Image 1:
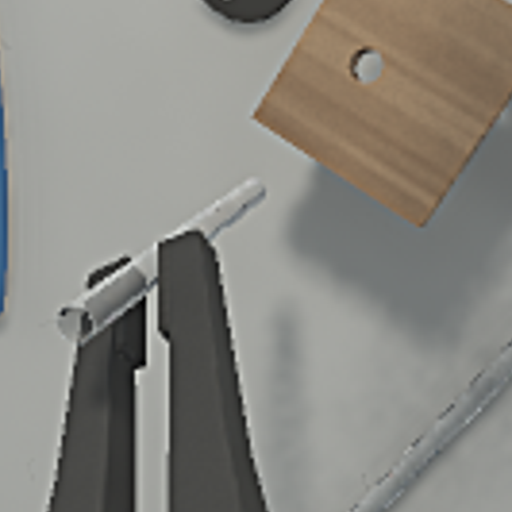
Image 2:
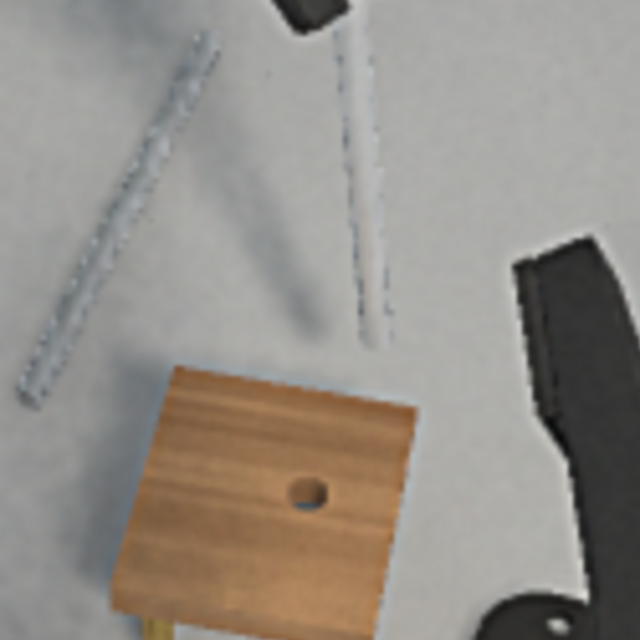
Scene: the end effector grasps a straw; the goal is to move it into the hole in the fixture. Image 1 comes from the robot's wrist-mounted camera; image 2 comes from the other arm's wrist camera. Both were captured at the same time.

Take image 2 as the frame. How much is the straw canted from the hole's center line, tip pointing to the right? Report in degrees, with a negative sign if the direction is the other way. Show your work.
Tip at [377, 339]
50 mm back along its center line: [356, 83]
If it were straight, that would be at [401, 109]
The difference has a component of 47.7 px to the left
At about 7.33 px/mm, that's 47.7 / 7.33 = 6.5 mm
Its rear end leans asin(6.5 / 50) = 7° that way, so its tip points to the right
=> 7

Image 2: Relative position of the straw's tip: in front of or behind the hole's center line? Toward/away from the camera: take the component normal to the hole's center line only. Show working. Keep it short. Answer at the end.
Image 2: tip at [377, 339], hole at [307, 493]
Image 1: tip at [254, 191], hole at [365, 65]
Let g be the gap along the axis, d the offset away from image 2's camera, and s the offset to the right in image 2
s ≈ 8.5 mm
In image 2 it looks 24.8 mm out along the axis: 0.57 g + 0.82 d - 0.02 s = 24.8
In image 1 it looks 29.6 mm across the axis (down is positive): 1.0 d - 0.05 s = 29.6
Solving: g = 0.6 mm, d = 30.0 mm
=> behind

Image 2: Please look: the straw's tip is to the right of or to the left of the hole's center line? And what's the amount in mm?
right, 8.5 mm

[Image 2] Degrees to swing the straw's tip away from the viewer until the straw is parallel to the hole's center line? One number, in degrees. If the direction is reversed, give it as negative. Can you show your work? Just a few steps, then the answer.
Tip at [377, 339]
50 mm back along its center line: [356, 83]
If it were straight, that would be at [401, 109]
The difference has a component of 26.4 px away from the viewer
At about 5.12 px/mm, that's 26.4 / 5.12 = 5.2 mm
Its rear end leans asin(5.2 / 50) = 6° that way, so its tip points toward the viewer
=> 6
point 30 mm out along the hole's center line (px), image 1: [327, 49]
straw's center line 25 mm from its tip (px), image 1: [222, 215]
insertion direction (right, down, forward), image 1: [0.37, -0.09, 0.92]
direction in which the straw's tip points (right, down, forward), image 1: [0.30, -0.24, 0.92]
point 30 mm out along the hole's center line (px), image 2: [316, 368]
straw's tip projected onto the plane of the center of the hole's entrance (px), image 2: [377, 341]
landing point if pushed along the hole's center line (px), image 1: [255, 191]
